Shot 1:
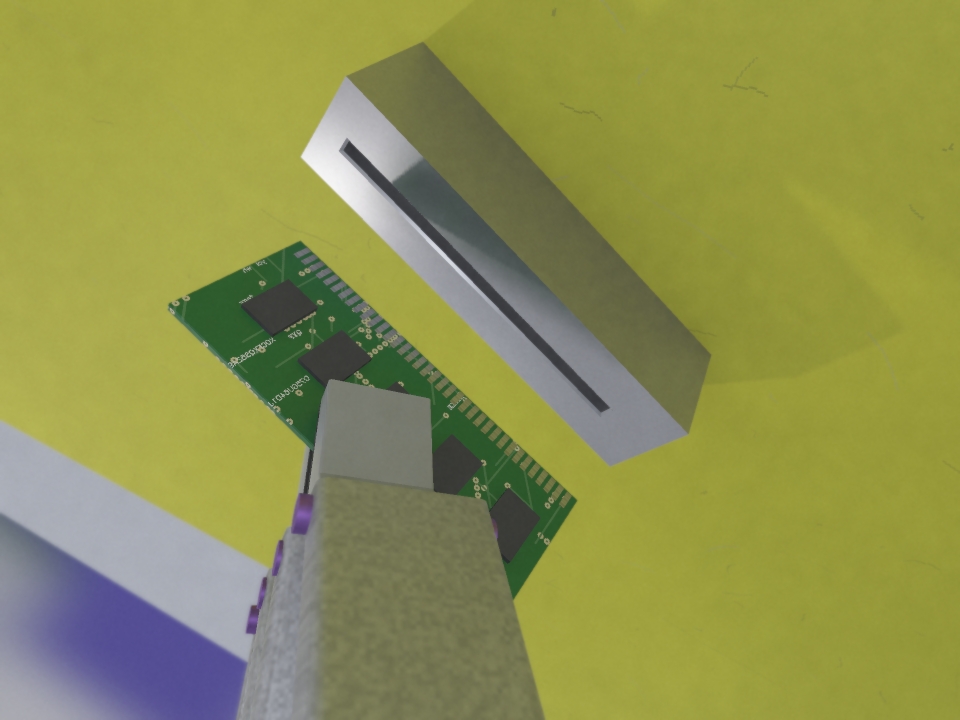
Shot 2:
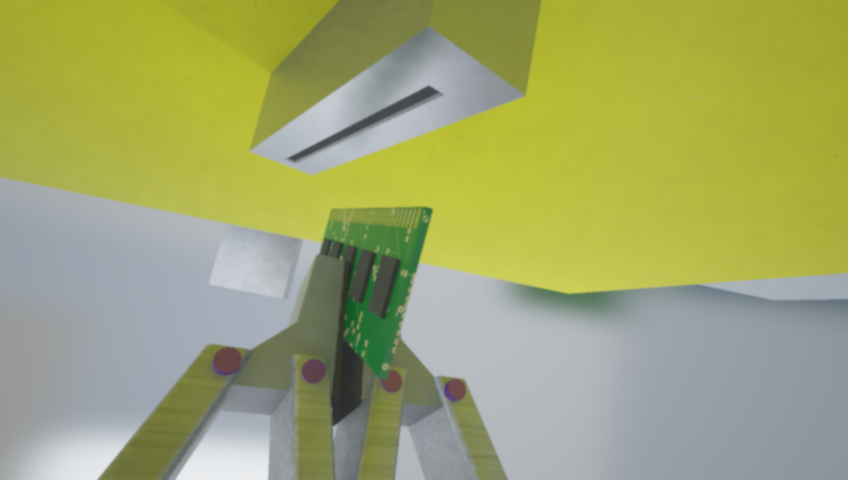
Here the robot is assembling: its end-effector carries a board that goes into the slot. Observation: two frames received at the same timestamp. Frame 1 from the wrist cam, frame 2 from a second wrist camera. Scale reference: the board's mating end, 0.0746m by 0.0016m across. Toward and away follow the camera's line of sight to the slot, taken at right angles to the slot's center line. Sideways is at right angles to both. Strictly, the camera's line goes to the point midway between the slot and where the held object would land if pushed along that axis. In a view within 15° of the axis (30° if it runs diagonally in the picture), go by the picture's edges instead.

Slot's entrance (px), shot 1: (480, 285)
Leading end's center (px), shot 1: (434, 368)
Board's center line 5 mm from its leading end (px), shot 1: (419, 381)
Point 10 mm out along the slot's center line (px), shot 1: (458, 311)
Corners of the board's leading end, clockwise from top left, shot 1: (306, 245), (571, 493), (567, 497), (304, 250)
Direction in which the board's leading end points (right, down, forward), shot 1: [0.53, -0.49, 0.70]
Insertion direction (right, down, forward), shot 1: [0.43, -0.58, 0.69]
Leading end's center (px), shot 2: (366, 208)
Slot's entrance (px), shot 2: (342, 135)
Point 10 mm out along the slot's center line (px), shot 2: (333, 172)
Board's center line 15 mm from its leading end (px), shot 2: (350, 265)
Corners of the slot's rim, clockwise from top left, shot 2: (287, 159), (427, 88), (439, 95), (295, 162)
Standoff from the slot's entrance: 17.3 mm
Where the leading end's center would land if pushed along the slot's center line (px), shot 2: (380, 145)
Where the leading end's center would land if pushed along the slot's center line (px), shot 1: (472, 321)
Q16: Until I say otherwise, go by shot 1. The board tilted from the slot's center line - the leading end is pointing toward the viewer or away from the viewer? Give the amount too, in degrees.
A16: 0°
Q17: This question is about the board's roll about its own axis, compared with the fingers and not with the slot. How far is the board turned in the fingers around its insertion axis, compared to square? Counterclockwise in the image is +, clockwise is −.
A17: -3°
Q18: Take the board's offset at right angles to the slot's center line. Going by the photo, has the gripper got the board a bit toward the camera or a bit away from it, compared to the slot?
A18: A bit away from the camera, 9.3 mm.
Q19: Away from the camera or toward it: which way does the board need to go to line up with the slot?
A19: toward
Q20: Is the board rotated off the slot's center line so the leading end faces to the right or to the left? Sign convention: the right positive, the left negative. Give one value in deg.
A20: 8
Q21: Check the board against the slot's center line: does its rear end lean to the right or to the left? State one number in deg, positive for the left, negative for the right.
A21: 8
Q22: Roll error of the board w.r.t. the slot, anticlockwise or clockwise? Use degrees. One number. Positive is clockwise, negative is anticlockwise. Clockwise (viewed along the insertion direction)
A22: -11
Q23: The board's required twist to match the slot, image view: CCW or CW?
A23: CW
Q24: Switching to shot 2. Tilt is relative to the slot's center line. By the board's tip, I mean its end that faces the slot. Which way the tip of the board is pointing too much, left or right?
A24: It points too much to the right.
